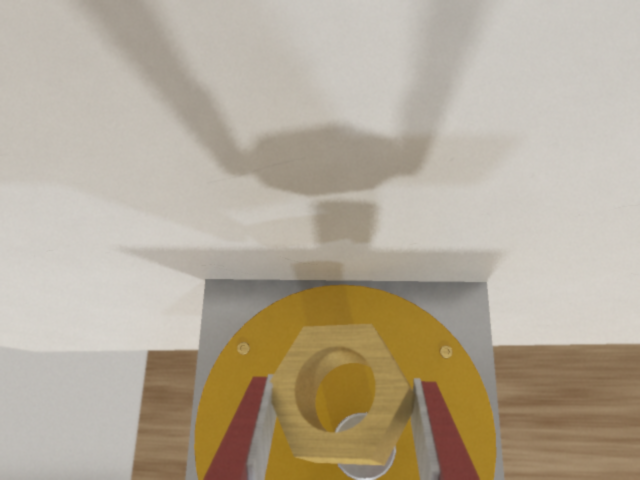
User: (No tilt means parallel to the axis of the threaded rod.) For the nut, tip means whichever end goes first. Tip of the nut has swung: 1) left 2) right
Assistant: 2

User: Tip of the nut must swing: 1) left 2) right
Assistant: 1

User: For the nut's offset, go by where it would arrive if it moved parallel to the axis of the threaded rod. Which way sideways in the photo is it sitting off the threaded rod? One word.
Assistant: left

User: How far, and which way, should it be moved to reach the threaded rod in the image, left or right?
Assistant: 4.0 mm right

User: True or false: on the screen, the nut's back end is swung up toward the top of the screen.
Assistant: True

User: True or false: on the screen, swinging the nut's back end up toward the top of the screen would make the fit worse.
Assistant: True

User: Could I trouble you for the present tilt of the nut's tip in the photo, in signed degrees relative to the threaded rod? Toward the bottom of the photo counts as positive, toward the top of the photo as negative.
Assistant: +8°

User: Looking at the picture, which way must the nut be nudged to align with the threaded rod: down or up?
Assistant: Down
